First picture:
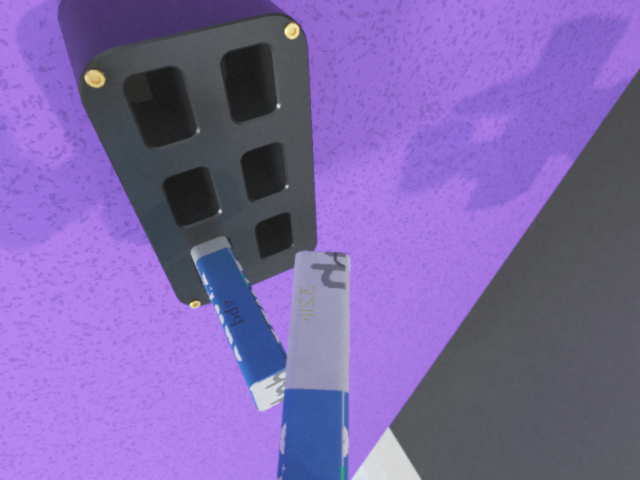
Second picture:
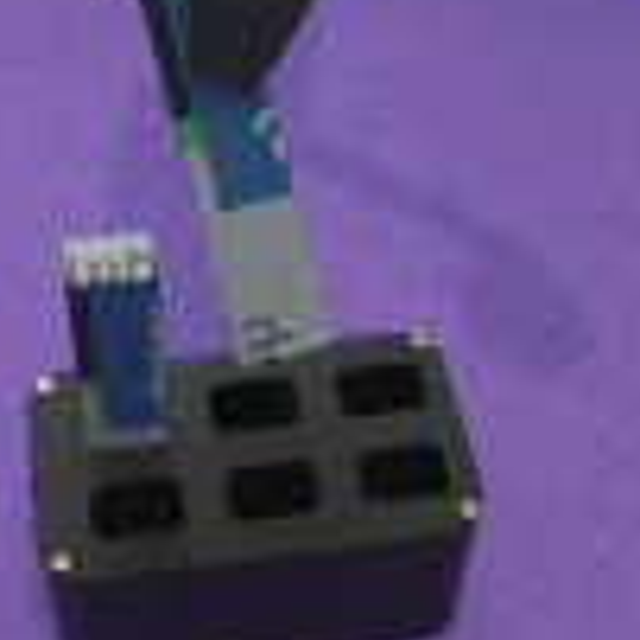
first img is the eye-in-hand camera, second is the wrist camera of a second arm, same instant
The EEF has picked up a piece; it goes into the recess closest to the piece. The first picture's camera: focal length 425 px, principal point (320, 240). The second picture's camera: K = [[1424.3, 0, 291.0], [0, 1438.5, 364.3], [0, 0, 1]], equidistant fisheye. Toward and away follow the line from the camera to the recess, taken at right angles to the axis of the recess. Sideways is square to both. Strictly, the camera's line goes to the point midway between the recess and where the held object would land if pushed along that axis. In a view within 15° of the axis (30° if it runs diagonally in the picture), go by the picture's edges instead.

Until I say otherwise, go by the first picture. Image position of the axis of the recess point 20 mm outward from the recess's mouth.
(289, 207)

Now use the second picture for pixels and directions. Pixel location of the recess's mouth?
(271, 489)

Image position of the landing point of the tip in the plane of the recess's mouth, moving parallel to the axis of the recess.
(278, 475)

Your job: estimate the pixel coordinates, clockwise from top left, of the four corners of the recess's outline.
(222, 469), (310, 458), (321, 509), (231, 521)

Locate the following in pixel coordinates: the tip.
(282, 346)

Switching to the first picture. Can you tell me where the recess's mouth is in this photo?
(265, 173)

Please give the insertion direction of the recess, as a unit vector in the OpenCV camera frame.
[-0.47, -0.65, 0.60]

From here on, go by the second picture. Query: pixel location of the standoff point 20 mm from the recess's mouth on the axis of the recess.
(272, 441)

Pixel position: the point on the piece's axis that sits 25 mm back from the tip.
(254, 239)

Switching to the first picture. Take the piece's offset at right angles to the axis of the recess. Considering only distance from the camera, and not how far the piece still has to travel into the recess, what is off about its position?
It is too close to the camera

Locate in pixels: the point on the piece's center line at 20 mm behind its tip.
(319, 339)

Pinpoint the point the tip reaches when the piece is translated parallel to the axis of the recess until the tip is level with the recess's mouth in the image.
(255, 172)

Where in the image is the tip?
(322, 269)

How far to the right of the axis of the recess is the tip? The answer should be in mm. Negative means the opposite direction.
-3

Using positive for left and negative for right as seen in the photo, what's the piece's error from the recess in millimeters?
+3 mm
